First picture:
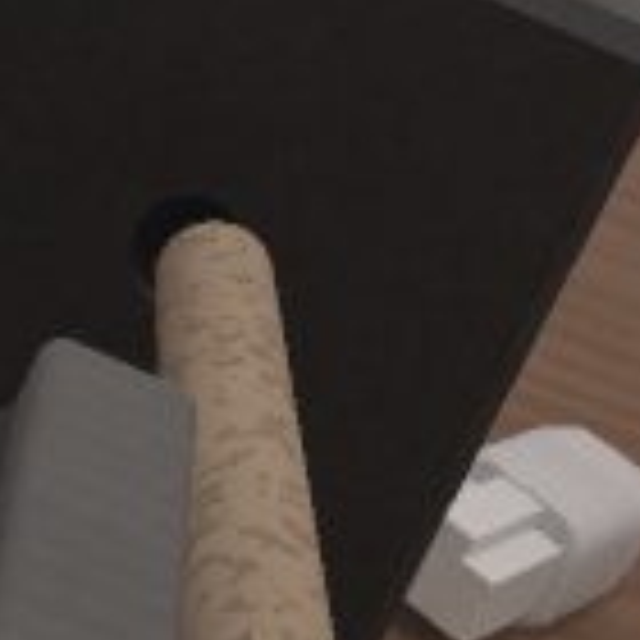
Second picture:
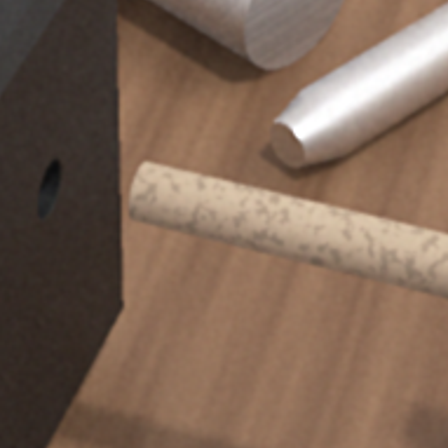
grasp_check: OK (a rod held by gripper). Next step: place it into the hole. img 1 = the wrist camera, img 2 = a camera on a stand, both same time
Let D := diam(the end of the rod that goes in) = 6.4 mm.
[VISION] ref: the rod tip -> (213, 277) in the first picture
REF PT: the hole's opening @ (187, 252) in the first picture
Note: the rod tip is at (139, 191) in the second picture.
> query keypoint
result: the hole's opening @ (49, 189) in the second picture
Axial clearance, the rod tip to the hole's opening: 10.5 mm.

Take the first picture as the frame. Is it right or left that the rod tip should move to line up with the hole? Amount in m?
0.0014 m left
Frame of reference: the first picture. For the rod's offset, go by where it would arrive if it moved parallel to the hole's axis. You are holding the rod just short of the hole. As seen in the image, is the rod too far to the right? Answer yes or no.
Yes
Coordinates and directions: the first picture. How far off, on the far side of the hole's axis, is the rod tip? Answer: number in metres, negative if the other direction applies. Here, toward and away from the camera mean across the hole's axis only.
-0.0029
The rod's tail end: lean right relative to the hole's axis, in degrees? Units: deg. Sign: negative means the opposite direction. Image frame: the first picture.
0
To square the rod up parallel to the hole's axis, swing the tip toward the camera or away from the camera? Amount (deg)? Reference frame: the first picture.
0°
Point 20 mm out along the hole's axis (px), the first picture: (199, 414)
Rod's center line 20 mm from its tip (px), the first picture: (232, 463)
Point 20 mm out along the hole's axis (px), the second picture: (225, 232)
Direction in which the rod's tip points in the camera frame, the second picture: [-0.94, -0.22, 0.26]
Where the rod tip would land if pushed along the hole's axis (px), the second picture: (47, 168)
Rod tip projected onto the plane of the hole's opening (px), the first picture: (206, 203)
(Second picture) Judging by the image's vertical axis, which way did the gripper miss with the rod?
Up
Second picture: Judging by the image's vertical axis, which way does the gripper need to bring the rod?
Down
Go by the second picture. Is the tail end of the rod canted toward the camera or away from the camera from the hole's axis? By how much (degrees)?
0°
